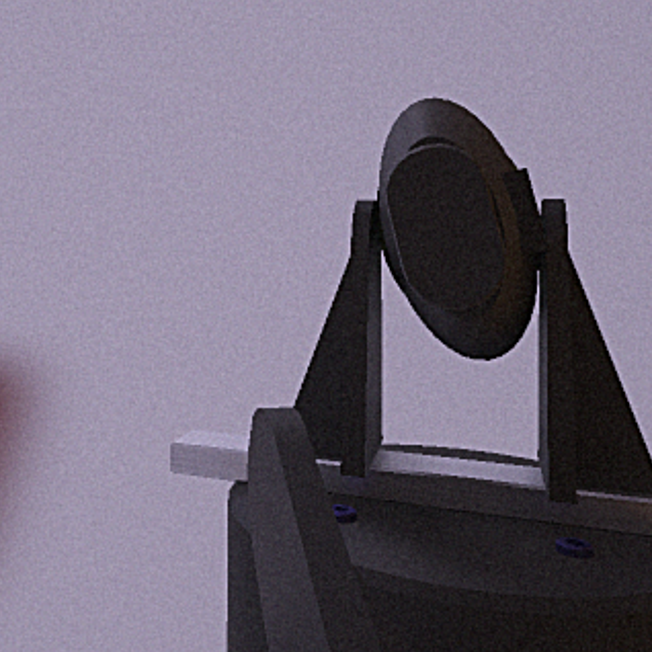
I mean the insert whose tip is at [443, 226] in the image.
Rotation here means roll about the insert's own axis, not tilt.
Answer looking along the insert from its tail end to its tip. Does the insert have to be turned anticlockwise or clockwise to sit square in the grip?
Anticlockwise
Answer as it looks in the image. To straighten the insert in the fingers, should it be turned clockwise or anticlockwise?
Clockwise
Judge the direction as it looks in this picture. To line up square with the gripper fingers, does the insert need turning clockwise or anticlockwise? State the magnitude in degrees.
13° clockwise
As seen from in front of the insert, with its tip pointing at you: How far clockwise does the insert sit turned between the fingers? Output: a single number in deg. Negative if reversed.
-13
